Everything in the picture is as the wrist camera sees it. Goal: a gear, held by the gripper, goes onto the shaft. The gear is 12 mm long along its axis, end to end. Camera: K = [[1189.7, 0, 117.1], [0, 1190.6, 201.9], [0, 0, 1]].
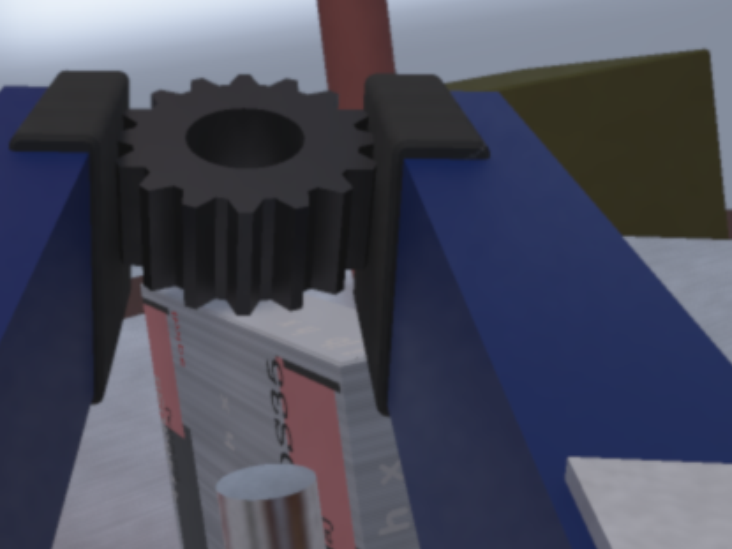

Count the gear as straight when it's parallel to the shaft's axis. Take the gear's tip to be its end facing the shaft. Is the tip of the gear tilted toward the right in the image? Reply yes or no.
no
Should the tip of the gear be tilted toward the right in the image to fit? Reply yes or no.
yes
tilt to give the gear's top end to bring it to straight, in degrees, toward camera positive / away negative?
-28°
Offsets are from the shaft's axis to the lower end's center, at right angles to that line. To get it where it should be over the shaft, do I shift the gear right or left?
left
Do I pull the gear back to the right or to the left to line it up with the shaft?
left
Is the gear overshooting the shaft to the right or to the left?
right
